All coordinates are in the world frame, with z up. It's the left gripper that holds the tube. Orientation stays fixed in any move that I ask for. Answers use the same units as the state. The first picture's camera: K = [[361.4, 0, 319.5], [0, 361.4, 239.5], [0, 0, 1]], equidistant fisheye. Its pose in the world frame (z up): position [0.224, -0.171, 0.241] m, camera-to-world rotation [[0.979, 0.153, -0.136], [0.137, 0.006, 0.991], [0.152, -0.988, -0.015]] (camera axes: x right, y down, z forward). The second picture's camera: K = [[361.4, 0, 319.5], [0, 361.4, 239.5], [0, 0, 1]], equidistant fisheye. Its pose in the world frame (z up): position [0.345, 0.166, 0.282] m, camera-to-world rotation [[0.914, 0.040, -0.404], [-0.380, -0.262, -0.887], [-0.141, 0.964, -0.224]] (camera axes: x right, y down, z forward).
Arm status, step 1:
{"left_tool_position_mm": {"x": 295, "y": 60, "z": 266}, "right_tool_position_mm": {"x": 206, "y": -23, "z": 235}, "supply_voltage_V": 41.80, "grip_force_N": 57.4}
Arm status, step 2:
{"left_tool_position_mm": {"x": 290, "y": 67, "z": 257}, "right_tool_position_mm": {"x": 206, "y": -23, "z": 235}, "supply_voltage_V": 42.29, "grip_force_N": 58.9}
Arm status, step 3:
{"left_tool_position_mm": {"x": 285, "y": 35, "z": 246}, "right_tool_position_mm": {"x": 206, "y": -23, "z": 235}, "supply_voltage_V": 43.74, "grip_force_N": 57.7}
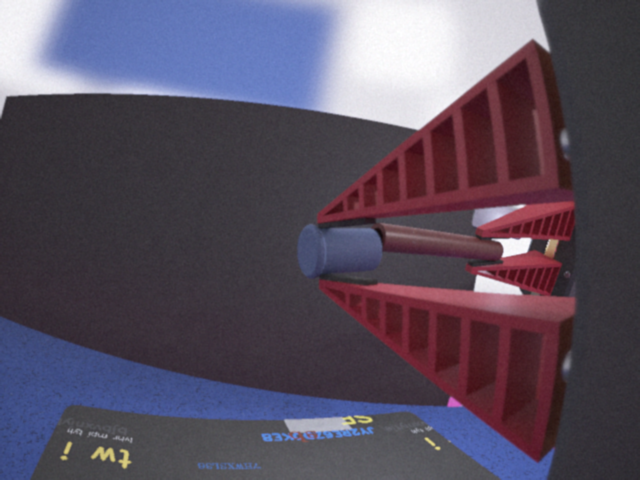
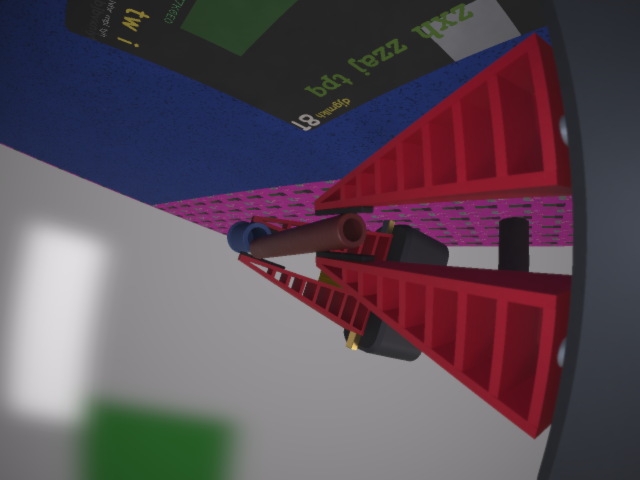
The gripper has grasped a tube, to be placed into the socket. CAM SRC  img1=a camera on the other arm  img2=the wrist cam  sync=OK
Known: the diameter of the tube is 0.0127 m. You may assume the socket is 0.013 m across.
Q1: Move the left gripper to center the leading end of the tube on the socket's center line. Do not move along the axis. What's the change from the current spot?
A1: {"x": 0, "y": 2, "z": -6}
